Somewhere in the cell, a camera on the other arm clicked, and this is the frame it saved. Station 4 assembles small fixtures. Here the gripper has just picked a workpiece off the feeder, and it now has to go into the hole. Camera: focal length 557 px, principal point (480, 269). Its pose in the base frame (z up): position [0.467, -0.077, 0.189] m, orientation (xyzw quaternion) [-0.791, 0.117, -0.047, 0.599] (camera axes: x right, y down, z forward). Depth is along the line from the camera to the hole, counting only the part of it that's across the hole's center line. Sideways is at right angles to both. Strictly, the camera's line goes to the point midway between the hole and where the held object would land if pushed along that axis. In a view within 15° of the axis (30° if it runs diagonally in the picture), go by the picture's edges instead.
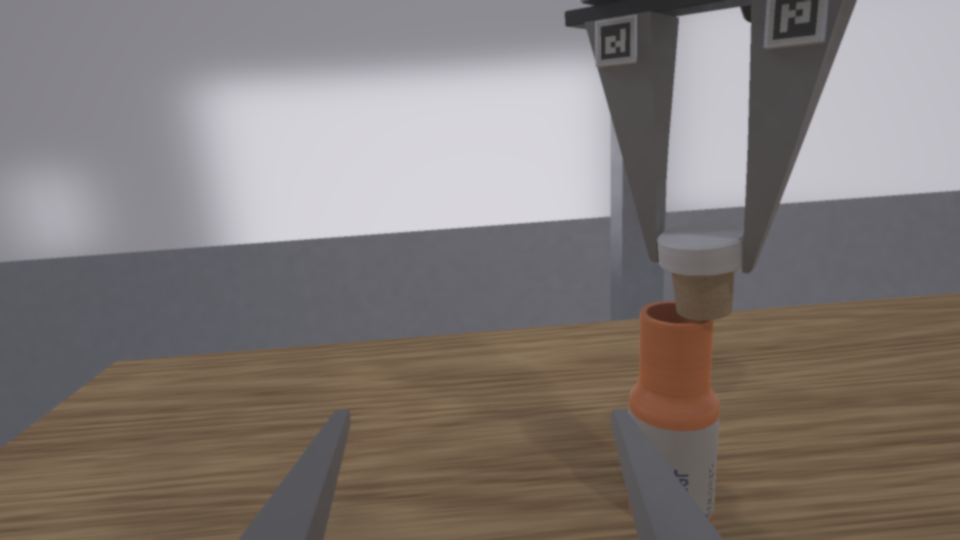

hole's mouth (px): (676, 312)
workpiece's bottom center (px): (703, 309)
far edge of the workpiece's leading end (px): (703, 299)
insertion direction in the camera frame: [0.06, 0.96, 0.28]
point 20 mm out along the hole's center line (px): (677, 268)
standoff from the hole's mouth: 3 mm
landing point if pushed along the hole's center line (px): (703, 315)
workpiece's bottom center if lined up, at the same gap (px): (676, 306)
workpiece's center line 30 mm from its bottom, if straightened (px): (707, 240)

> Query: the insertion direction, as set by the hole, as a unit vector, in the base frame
[0.00, 0.00, -1.00]

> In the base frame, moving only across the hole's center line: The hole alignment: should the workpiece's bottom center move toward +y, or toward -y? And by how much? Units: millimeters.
+y, 7 mm

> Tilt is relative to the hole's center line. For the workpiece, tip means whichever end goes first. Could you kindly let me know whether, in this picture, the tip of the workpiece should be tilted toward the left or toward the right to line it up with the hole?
The tip should be tilted toward the left.

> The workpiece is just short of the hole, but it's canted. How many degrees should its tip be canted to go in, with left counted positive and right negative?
+4°

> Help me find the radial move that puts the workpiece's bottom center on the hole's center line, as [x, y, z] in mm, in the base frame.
[-8.1, 7.4, 0.0]

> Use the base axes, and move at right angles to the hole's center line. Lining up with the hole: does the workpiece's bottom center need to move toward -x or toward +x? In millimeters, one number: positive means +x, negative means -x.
-8

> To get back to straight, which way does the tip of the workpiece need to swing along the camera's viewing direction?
Toward the camera

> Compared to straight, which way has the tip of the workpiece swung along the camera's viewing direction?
Away from the camera
